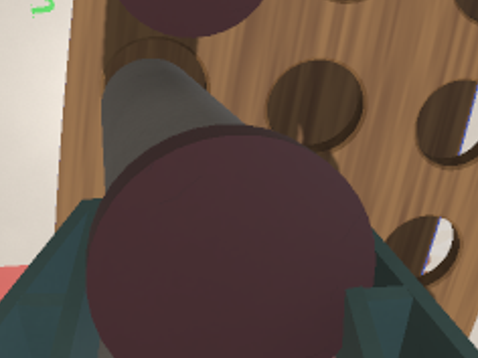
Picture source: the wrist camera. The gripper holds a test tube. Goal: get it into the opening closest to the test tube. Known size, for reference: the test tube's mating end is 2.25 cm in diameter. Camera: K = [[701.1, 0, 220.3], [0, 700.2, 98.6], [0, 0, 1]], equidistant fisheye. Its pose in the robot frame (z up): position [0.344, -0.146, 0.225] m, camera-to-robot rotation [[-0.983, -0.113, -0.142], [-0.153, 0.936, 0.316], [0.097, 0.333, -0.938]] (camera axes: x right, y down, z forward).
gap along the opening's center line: 13 mm
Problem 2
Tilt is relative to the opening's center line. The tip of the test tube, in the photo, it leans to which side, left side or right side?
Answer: left
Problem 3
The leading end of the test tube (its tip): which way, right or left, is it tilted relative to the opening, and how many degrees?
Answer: Left, 4°
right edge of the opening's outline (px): (206, 89)
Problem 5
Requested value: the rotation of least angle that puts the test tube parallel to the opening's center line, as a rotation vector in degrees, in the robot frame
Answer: [-11, 3, 0]
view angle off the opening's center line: 19°
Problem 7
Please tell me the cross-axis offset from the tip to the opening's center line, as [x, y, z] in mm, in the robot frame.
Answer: [-1.3, 0.2, 0.0]
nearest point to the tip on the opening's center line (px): (155, 108)
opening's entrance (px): (155, 90)
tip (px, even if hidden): (150, 106)
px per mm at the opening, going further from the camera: 3.8
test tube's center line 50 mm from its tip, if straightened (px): (151, 211)
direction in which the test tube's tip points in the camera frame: [-0.17, -0.15, 0.97]
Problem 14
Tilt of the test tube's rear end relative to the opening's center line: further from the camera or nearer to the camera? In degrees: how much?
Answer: nearer, 11°
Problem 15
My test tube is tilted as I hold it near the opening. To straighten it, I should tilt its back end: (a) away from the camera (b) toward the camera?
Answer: a
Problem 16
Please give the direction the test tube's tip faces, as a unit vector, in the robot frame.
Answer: [0.05, 0.20, -0.98]
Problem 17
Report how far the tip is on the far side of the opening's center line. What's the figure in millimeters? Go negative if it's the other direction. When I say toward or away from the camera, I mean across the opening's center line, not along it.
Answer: 0
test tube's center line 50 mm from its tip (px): (173, 155)
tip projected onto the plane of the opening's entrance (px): (149, 88)
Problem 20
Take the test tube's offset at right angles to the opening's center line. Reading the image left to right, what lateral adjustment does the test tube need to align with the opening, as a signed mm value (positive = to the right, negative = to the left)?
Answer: +1 mm
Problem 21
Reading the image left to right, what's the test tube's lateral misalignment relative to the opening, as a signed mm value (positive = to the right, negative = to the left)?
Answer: -1 mm
